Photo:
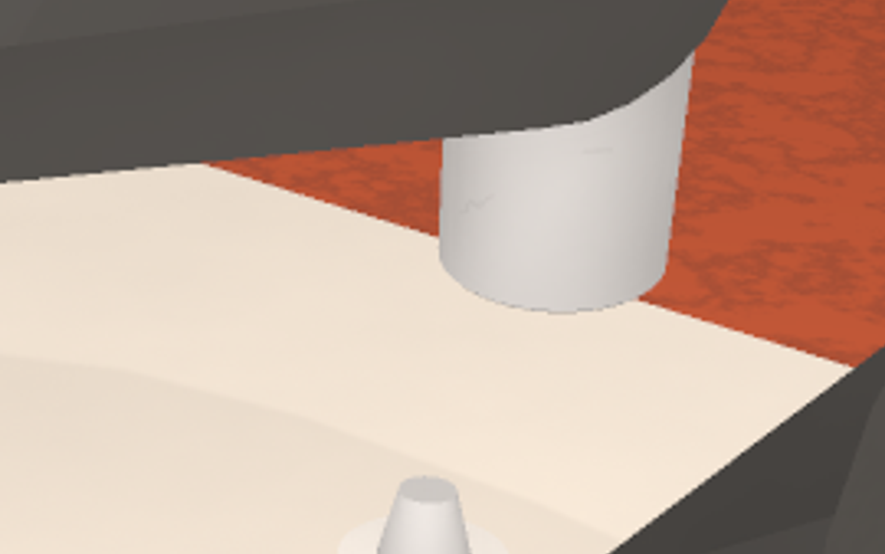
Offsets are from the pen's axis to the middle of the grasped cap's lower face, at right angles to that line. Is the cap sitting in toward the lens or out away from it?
out
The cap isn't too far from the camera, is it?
Yes, it is.
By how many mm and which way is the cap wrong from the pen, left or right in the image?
7.1 mm right
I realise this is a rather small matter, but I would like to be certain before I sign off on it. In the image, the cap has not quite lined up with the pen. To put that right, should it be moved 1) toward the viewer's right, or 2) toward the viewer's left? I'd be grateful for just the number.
2
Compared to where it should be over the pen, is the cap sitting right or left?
right
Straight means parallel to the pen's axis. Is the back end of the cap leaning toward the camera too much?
Yes
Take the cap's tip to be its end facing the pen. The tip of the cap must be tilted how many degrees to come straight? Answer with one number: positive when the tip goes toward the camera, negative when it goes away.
+7°
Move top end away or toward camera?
away
